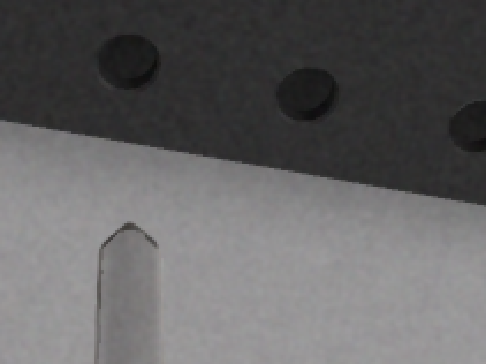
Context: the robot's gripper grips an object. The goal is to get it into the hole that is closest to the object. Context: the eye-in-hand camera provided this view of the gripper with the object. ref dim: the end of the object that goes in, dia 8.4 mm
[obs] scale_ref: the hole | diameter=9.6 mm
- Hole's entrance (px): x=127, y=63
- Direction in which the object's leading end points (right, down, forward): [-0.01, -0.56, 0.83]
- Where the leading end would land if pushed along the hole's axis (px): x=127, y=84

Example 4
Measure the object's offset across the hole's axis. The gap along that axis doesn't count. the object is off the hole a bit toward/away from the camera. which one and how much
away, 3.7 mm

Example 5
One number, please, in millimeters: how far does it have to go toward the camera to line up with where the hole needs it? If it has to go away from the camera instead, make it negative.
+3.7 mm

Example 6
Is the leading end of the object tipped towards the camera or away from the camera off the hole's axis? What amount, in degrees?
1 degree away
